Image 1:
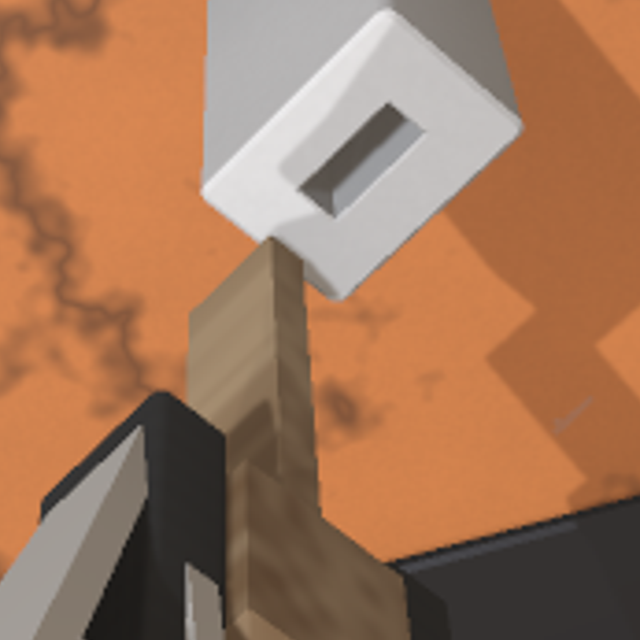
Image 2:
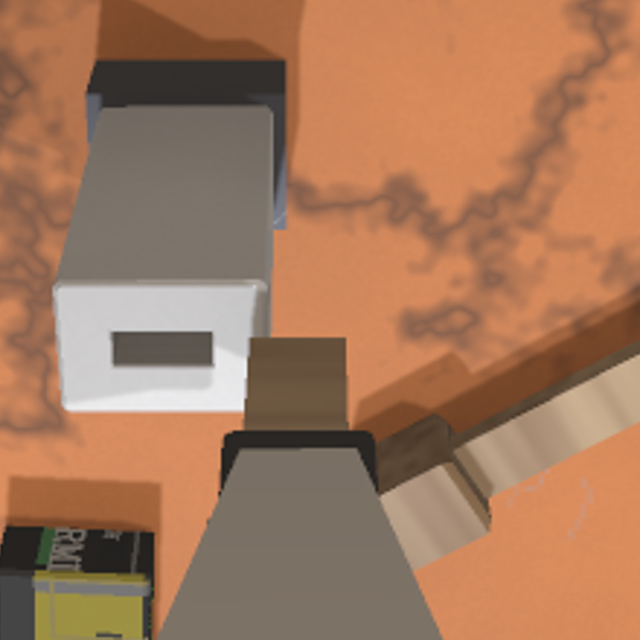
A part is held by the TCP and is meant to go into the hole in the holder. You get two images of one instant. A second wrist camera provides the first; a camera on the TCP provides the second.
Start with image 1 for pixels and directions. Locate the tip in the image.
[245, 287]
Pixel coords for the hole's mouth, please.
[361, 163]
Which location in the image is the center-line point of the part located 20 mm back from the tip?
[249, 452]
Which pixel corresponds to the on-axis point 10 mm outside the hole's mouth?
[369, 235]
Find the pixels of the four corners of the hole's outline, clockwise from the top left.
[298, 191], [388, 104], [425, 134], [335, 220]
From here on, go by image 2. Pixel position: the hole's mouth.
[162, 349]
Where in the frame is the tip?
[297, 352]
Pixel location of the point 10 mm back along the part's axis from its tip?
[296, 414]
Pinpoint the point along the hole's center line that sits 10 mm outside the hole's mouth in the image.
[154, 410]
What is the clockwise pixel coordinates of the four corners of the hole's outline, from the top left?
[111, 332], [211, 332], [213, 365], [113, 366]
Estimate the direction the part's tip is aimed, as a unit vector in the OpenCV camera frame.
[0.01, -0.46, 0.89]
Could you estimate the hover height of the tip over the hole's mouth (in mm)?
1.1 mm
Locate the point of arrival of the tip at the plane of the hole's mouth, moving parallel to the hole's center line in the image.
[297, 346]
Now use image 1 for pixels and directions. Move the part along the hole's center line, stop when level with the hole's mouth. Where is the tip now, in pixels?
[245, 279]
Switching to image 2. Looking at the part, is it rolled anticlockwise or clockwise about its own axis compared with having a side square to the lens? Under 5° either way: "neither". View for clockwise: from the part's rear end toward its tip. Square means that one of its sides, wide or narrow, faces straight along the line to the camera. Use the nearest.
neither
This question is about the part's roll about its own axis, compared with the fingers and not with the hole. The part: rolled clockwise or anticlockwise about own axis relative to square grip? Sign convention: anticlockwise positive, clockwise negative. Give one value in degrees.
0
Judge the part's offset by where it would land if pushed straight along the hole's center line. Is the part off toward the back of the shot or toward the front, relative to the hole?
Toward the front
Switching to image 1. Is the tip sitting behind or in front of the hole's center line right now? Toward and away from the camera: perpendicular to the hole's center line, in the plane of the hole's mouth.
Behind
